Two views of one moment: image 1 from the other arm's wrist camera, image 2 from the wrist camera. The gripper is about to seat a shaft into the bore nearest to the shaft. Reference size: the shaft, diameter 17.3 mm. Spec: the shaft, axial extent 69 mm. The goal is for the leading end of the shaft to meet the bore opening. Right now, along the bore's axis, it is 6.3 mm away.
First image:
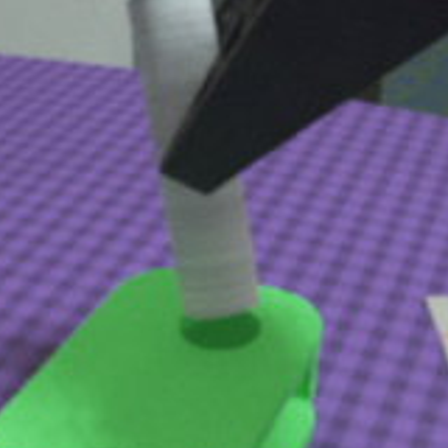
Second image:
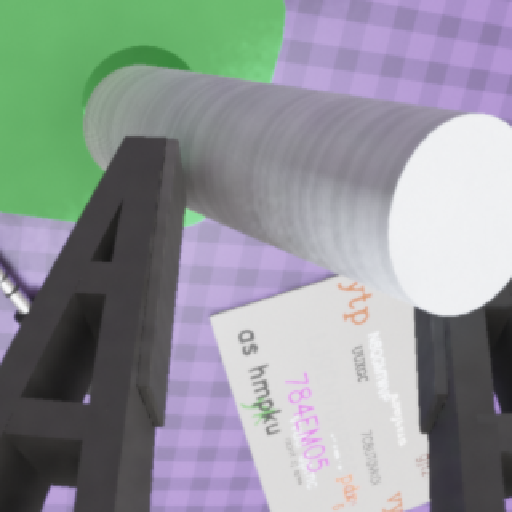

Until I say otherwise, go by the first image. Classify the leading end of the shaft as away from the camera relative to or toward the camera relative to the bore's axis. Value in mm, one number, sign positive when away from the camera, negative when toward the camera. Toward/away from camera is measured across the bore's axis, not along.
-1.4
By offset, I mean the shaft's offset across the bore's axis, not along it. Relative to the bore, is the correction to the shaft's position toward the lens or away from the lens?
Away from the lens
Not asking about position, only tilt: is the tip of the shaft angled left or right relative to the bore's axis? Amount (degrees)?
9.9 deg right
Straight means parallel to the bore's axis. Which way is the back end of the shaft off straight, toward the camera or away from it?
Away from the camera, by 19.6°.
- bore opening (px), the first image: (219, 326)
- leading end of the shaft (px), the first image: (221, 306)
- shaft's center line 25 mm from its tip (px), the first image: (202, 195)
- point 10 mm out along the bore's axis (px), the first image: (219, 288)
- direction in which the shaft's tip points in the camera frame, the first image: [0.18, 0.92, 0.33]
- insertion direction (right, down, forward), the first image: [0.03, 0.76, 0.65]
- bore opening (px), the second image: (141, 103)
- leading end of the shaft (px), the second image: (137, 123)
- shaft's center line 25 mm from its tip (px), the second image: (217, 146)
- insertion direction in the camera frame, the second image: [-0.30, -0.36, 0.88]
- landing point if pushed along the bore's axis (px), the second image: (133, 108)
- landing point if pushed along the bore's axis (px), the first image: (221, 329)
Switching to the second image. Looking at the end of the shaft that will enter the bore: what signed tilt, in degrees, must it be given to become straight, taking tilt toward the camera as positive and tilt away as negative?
8.5°
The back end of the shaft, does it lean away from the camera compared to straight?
No
